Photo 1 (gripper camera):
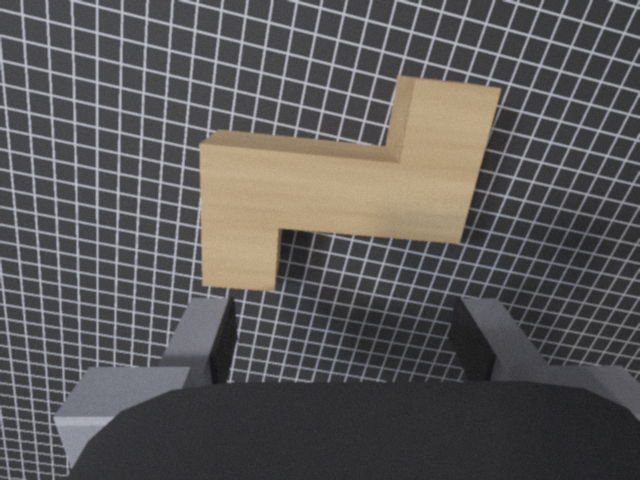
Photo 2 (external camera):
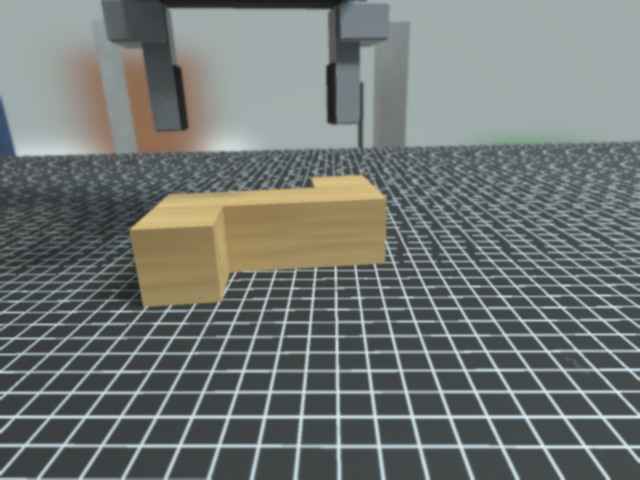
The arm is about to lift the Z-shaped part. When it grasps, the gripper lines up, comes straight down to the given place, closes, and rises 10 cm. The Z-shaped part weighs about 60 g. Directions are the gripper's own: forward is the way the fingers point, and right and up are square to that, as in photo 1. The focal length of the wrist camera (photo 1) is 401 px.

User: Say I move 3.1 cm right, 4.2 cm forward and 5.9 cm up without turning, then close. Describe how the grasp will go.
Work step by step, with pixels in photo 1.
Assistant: Open fingertips: (338, 99) and (529, 101)
Their height above the table: 1.2 cm
Way in: clear.
The fingers overlap it by 1.6 cm from their tips.
Width at the pads: 2.6 cm
Once gripped, the pads press on it head-on.
Weight: about 60 g
Center of mass: (335, 184), 4.6 cm horizontally from the middle of where it's gripped
The pads can hold that.
Answer: It's held firmly, and lifts cleanly.

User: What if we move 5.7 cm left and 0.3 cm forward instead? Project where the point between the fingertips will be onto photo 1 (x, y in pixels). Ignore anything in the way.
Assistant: (156, 312)

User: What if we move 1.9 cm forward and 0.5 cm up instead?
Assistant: (340, 273)
